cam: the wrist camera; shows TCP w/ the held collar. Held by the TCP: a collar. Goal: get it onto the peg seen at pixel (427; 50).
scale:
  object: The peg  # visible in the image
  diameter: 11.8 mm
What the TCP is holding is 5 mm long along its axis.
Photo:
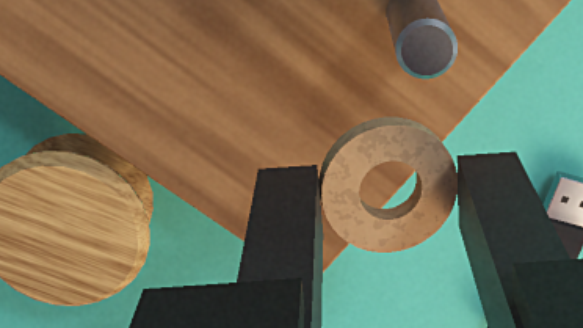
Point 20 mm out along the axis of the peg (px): (439, 83)
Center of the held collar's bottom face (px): (385, 180)
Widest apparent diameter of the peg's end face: 52 px
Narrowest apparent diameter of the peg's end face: 50 px

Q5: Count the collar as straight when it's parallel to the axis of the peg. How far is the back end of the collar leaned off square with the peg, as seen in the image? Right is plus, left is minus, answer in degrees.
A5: 8°
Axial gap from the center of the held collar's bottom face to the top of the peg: 2.9 mm
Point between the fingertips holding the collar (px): (388, 193)
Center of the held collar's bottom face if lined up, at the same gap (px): (428, 54)
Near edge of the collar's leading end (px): (370, 119)

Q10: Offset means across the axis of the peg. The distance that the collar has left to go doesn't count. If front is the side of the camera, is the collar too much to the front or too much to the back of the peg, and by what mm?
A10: Too much to the back, 22.7 mm.

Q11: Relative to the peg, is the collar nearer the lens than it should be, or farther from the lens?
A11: Farther
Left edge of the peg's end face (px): (401, 56)
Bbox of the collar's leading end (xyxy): [318, 116, 451, 240]
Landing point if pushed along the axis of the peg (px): (385, 174)
